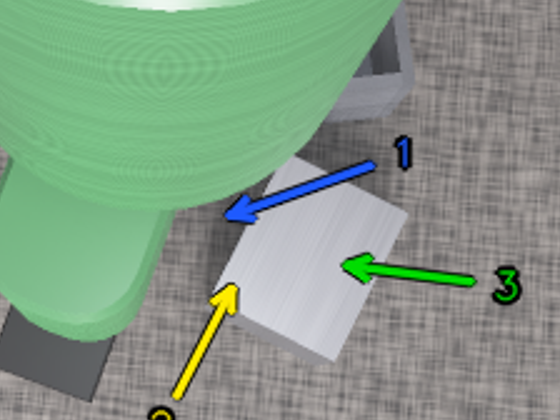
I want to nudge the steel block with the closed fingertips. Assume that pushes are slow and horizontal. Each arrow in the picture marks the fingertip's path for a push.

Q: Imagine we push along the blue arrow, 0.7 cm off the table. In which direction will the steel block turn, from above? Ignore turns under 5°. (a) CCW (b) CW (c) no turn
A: a
